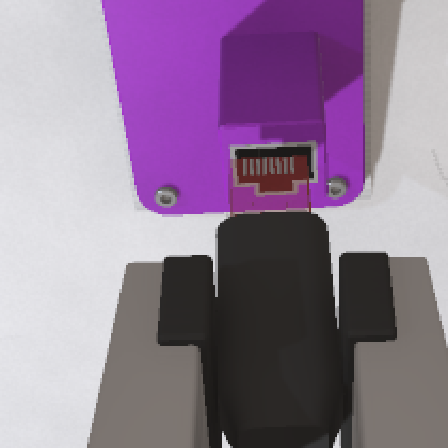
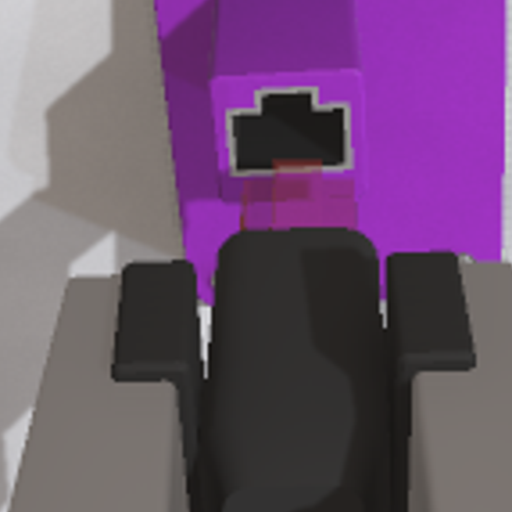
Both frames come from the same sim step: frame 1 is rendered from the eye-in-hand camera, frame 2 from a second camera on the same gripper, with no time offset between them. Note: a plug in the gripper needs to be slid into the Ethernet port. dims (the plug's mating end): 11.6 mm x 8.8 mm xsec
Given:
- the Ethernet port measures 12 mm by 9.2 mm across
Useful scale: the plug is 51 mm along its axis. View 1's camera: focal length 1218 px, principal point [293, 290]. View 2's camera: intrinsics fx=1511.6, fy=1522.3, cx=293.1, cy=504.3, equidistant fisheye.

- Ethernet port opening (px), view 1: [274, 164]
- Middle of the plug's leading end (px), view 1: [268, 173]
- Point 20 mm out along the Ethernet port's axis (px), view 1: [276, 252]
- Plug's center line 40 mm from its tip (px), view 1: [279, 379]
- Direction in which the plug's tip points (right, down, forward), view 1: [-0.05, -0.73, 0.68]
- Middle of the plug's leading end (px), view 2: [299, 204]
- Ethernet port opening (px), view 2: [289, 139]
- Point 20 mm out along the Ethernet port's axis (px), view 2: [291, 240]
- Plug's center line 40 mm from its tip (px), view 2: [295, 443]
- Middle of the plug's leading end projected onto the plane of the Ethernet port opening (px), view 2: [298, 171]
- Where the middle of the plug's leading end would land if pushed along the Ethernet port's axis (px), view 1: [267, 144]
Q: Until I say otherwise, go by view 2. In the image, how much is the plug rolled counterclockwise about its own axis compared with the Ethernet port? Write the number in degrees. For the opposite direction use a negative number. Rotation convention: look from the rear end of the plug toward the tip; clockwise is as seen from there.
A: -2
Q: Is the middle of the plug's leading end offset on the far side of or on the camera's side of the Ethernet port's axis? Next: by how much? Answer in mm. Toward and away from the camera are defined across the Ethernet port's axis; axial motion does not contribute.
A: Far side, 4.0 mm
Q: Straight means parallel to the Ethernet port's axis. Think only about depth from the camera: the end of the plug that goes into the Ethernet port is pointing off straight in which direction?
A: Away from the camera
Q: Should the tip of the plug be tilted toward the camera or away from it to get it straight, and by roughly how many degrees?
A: Toward the camera, 2°
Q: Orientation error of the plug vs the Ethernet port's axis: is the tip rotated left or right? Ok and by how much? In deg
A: Right, 1°
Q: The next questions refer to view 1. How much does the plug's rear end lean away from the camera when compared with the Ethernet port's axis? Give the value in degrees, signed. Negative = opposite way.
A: 2
